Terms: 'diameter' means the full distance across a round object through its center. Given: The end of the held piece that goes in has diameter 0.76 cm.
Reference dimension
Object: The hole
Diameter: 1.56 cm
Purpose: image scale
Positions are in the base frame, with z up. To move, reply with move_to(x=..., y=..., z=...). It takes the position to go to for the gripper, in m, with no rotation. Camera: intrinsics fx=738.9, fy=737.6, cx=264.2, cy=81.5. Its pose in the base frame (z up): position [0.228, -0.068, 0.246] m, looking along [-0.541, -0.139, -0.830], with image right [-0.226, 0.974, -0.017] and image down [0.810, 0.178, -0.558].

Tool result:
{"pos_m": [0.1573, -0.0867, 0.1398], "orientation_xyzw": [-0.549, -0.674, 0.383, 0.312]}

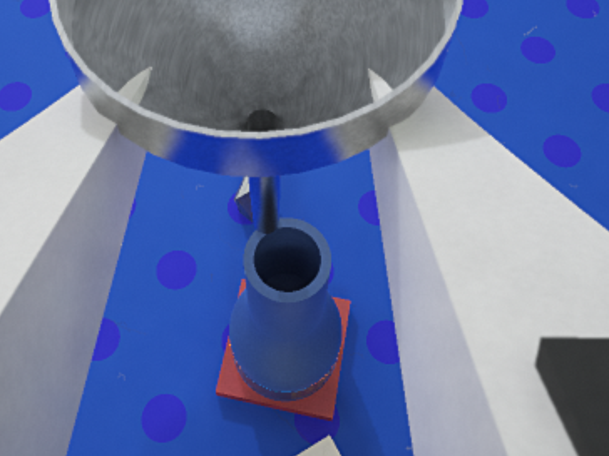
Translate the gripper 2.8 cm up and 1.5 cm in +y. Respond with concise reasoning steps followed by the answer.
Now at [0.1573, -0.0867, 0.1398]
Move by [0.0000, 0.0150, 0.0280]
x: 0.1573 + 0.0000 = 0.1573
y: -0.0867 + 0.0150 = -0.0717
z: 0.1398 + 0.0280 = 0.1678
So: move_to(x=0.1573, y=-0.0717, z=0.1678)
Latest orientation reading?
[-0.549, -0.674, 0.383, 0.312]
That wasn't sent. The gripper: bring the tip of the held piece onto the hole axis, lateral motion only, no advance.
move_to(x=0.1651, y=-0.0799, z=0.1398)
